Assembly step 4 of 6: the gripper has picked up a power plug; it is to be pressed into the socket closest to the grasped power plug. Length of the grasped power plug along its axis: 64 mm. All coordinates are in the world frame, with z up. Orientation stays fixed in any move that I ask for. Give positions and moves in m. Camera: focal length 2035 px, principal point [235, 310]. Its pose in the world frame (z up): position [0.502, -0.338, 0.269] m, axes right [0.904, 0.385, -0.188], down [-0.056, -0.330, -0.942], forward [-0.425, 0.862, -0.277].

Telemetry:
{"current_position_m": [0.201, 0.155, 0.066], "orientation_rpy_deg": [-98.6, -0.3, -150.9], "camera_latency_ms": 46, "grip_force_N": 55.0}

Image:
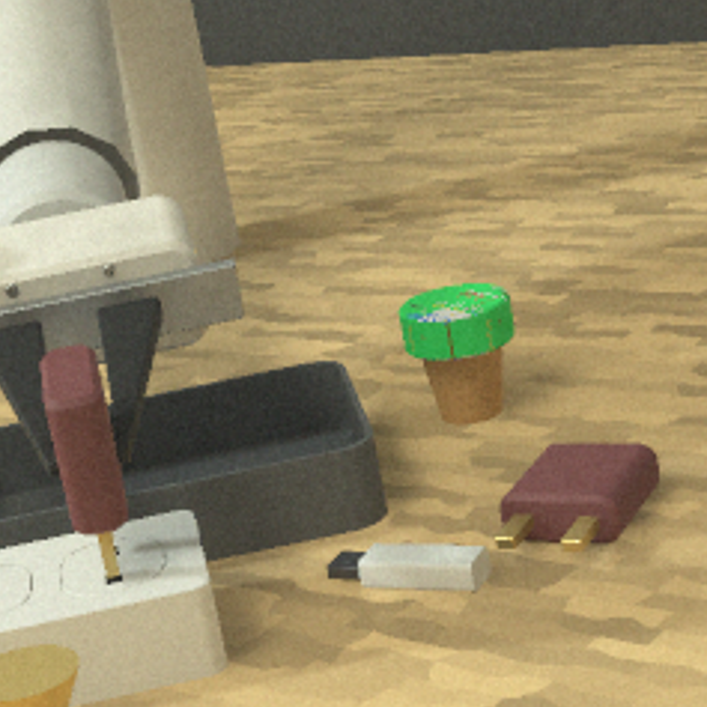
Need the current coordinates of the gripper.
[0.201, 0.155, 0.066]
